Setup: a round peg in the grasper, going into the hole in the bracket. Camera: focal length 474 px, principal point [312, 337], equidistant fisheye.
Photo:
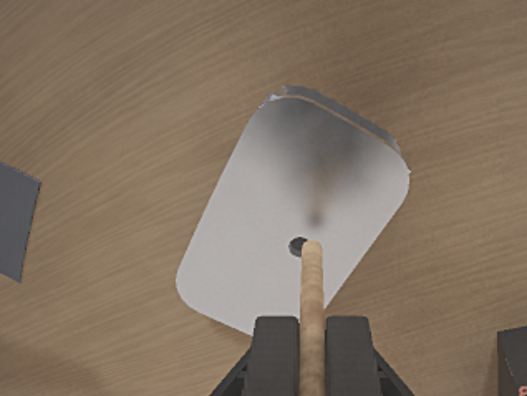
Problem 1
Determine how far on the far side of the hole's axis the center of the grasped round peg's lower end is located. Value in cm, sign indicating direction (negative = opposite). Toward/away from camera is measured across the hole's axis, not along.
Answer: -0.5

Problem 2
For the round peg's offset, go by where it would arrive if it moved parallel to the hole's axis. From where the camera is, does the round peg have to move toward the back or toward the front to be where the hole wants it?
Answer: back
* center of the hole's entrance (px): [300, 247]
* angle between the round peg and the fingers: 6°
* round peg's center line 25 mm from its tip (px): [312, 303]
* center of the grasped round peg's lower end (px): [312, 248]
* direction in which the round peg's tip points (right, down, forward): [0.00, -0.64, 0.77]
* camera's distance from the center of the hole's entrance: 13.6 cm
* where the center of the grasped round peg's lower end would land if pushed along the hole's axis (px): [313, 234]
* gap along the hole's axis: 0.8 cm

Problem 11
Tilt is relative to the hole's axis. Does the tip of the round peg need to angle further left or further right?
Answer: Further right
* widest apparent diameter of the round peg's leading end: 20 px
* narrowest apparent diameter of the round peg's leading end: 17 px
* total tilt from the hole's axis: 3°
